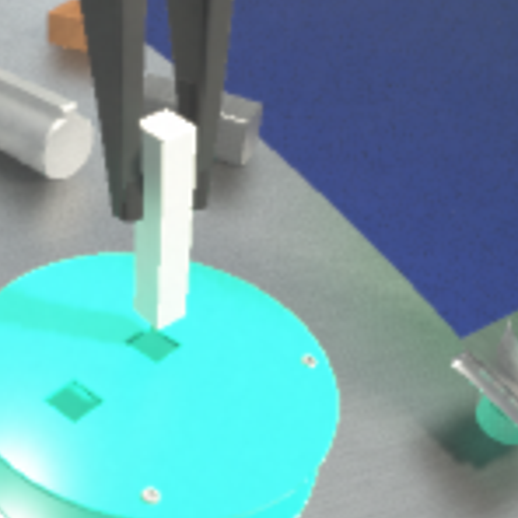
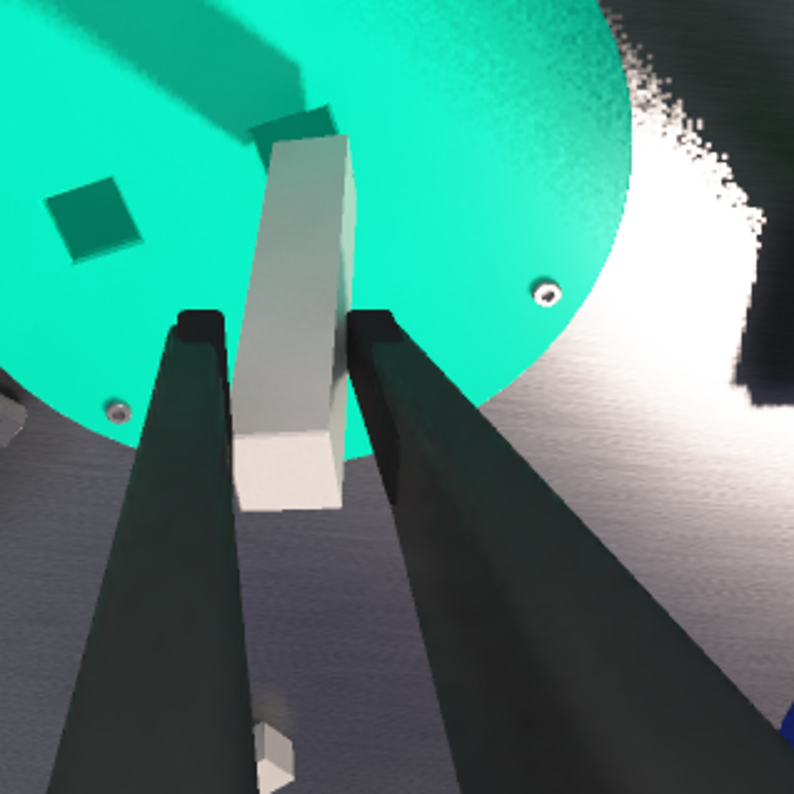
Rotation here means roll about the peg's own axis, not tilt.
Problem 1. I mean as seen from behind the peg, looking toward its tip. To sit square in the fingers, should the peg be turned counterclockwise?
no

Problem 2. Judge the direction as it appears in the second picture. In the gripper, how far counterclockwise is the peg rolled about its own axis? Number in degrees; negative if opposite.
11
